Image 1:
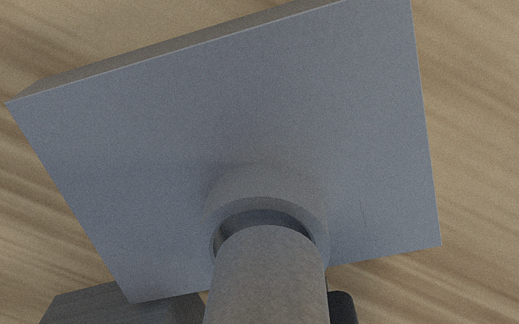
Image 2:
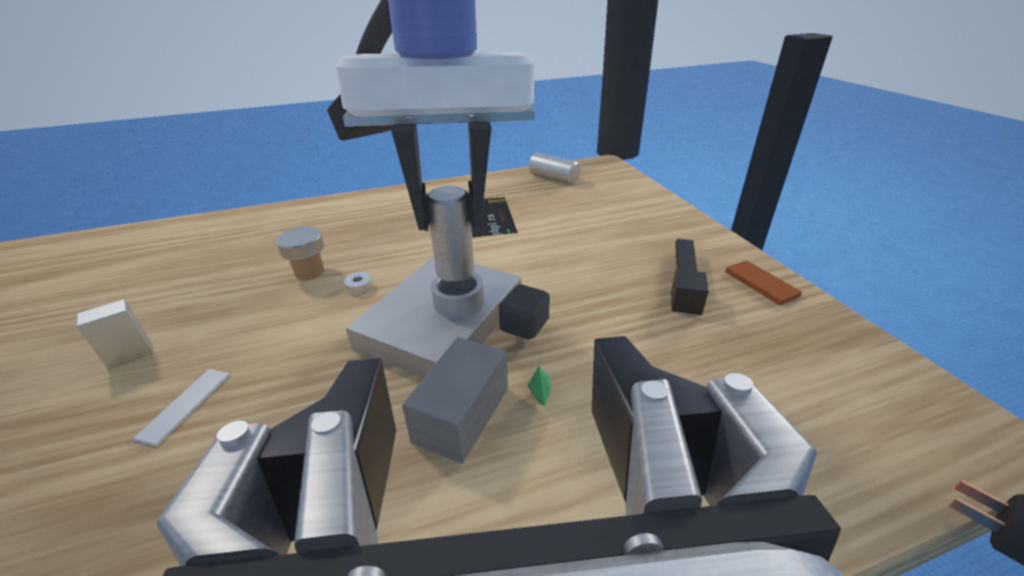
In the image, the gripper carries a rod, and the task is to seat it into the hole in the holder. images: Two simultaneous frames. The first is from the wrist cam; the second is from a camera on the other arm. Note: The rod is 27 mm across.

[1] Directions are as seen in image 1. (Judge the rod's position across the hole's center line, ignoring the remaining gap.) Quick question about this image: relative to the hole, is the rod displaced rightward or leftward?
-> It's displaced rightward.

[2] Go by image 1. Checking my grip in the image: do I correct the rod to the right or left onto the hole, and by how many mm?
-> Left, 2 mm

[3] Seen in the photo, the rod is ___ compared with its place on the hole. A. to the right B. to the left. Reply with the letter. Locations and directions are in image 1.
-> A

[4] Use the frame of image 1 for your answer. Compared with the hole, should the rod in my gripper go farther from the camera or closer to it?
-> It should go farther from the camera.

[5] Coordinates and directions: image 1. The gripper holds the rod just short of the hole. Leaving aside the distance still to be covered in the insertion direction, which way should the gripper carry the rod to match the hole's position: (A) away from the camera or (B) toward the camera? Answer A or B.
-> A

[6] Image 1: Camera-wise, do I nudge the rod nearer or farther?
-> farther
